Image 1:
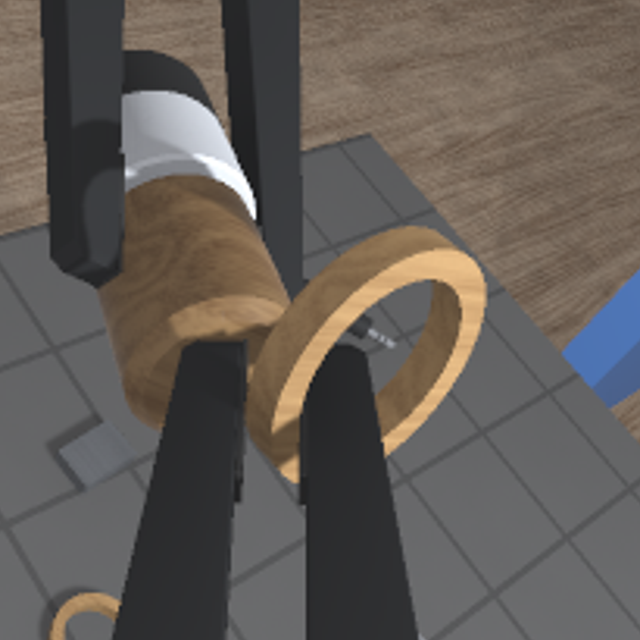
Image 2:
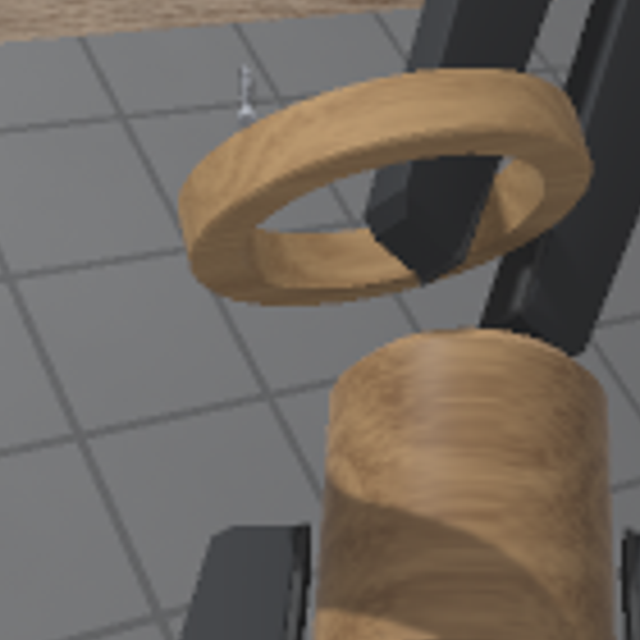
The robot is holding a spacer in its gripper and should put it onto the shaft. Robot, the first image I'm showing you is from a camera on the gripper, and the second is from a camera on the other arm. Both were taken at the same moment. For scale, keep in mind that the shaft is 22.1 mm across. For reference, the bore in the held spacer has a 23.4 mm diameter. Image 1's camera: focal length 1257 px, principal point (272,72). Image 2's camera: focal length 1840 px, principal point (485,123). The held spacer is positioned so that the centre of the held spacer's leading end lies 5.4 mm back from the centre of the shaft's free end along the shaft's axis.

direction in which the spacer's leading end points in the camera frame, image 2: [0.26, 0.88, -0.39]
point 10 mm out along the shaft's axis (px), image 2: (471,279)
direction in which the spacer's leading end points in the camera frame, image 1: [-0.61, -0.45, 0.65]
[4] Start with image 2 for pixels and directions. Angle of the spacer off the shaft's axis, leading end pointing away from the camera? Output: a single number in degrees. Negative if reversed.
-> 12.6
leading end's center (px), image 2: (394,225)
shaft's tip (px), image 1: (221,381)
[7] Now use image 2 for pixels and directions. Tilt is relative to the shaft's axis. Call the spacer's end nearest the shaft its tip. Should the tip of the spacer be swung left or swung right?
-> It should be swung left.
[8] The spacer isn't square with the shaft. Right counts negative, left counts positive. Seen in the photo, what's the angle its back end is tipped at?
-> 16.1°
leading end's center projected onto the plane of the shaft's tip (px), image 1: (339,311)
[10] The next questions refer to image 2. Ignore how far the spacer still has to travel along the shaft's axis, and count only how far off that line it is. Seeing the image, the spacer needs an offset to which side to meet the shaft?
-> The right
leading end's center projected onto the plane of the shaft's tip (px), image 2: (391,286)
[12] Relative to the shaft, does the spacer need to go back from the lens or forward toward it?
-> Back from the lens, 15 mm.
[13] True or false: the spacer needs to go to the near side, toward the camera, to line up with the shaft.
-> False
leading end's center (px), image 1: (355,343)
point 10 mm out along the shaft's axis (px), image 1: (245,447)
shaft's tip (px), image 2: (469,386)
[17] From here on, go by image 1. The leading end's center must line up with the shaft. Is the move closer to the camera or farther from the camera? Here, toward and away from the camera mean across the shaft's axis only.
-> farther
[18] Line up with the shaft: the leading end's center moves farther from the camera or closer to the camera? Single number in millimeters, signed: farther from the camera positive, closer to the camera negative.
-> 3
